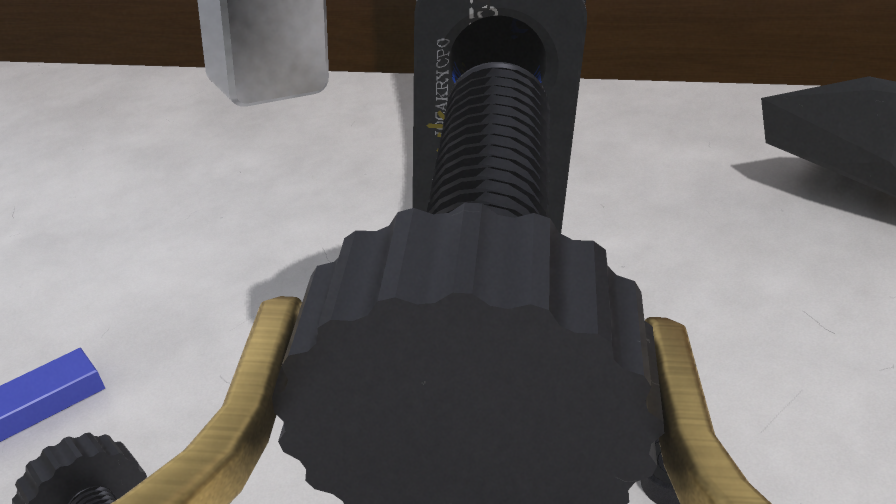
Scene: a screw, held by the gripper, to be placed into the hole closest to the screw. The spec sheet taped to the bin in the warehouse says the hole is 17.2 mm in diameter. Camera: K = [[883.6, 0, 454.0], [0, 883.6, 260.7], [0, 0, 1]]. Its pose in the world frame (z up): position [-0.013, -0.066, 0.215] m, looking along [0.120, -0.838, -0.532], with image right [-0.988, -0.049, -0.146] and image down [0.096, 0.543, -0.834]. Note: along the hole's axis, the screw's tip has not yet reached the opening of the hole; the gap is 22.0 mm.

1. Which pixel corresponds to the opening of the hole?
(497, 67)
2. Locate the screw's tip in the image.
(498, 106)
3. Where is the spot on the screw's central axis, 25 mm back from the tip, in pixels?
(488, 203)
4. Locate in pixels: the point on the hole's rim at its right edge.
(546, 67)
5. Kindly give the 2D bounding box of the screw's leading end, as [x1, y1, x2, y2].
[451, 63, 545, 146]
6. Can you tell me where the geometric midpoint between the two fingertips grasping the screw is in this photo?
(471, 321)
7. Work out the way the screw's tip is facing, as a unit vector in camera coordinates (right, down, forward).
[0.09, -0.64, 0.76]
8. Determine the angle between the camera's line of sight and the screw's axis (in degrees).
30
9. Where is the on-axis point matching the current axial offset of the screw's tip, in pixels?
(496, 121)
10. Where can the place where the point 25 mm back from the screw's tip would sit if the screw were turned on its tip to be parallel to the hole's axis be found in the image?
(497, 186)
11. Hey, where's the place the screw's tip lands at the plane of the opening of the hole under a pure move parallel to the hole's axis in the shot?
(498, 53)
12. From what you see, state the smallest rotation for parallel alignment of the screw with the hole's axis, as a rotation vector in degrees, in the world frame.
[6, 0, 3]
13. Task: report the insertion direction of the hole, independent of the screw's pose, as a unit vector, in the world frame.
[0.00, -1.00, 0.02]
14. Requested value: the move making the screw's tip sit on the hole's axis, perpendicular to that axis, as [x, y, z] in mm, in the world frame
[0.5, -0.1, -2.6]
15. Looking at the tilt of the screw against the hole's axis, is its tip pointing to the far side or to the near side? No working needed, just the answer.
near side
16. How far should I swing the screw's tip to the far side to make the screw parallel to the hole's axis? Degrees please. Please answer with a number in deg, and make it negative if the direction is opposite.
6
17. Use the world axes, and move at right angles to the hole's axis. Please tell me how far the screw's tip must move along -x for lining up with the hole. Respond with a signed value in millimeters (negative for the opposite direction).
-0.5
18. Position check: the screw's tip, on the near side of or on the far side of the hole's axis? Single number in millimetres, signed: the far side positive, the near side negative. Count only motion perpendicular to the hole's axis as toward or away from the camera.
-2.6
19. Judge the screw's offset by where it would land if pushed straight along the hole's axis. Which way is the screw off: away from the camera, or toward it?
toward
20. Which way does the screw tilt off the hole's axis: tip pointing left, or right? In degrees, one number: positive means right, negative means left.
3
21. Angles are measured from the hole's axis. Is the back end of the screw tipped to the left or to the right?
left
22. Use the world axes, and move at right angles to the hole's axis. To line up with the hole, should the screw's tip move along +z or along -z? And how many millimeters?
2.6 mm -z
